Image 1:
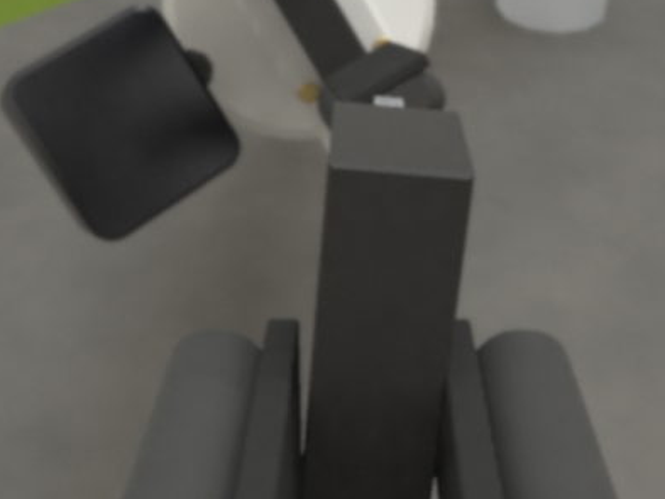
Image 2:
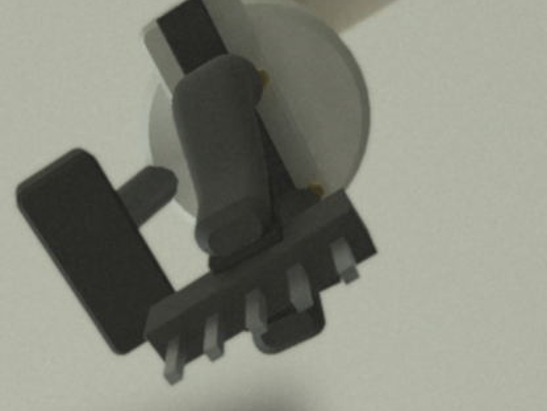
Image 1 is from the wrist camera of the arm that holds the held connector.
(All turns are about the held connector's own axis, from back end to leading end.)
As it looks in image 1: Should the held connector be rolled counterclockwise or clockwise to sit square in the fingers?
counterclockwise
